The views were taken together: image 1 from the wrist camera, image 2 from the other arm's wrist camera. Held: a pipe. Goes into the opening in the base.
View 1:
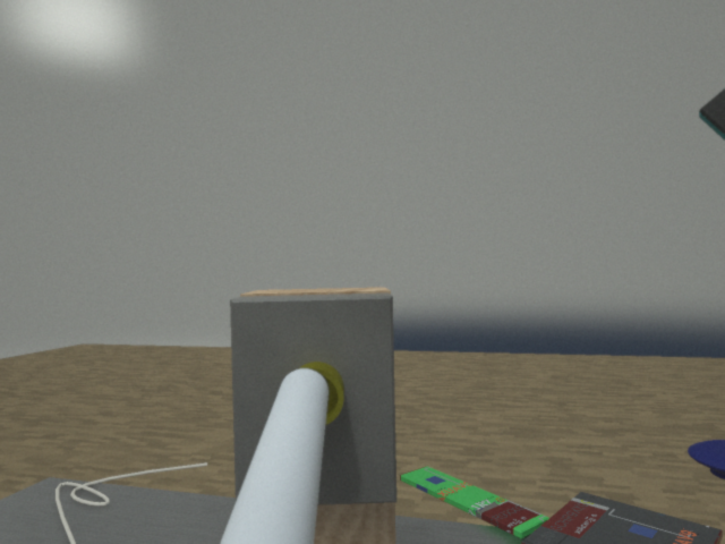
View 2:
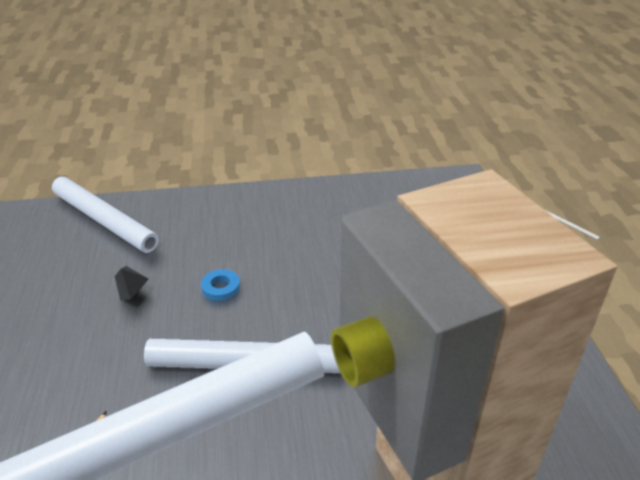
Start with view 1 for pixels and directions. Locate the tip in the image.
(304, 392)
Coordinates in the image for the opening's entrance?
(314, 398)
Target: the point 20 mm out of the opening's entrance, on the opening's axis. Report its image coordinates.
(308, 416)
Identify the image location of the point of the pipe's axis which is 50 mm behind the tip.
(283, 479)
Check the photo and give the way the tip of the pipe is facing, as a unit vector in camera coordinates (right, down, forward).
[-0.04, -0.12, 0.99]
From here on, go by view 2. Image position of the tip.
(313, 354)
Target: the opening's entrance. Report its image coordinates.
(343, 358)
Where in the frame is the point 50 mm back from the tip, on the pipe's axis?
(145, 428)
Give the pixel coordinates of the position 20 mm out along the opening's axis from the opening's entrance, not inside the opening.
(281, 381)
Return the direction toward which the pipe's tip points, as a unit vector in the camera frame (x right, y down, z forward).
[0.90, -0.35, 0.27]
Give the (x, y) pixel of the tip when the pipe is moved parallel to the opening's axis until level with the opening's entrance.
(340, 344)
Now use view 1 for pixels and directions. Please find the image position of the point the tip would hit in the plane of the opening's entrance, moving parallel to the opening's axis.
(306, 385)
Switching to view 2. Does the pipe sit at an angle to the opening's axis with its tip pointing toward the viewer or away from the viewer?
toward
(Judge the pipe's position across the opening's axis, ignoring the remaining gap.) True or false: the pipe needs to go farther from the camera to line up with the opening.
True
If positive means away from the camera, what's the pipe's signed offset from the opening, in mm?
-2 mm
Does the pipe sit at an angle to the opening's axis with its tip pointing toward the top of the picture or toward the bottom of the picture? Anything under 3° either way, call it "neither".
up
